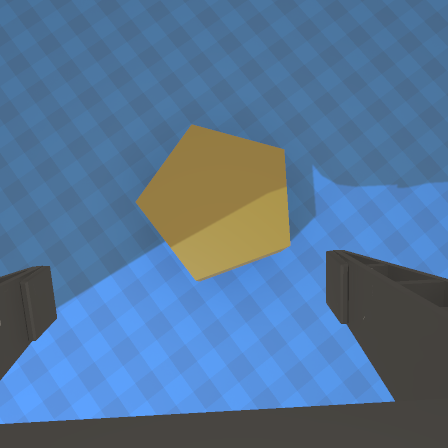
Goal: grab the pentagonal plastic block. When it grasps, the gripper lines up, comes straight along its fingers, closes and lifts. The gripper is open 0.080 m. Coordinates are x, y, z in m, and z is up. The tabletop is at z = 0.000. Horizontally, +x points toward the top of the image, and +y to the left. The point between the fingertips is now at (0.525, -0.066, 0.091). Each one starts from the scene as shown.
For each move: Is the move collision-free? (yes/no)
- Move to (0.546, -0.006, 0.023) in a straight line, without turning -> no
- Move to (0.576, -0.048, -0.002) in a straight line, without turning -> no
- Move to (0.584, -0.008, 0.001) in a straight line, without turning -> no
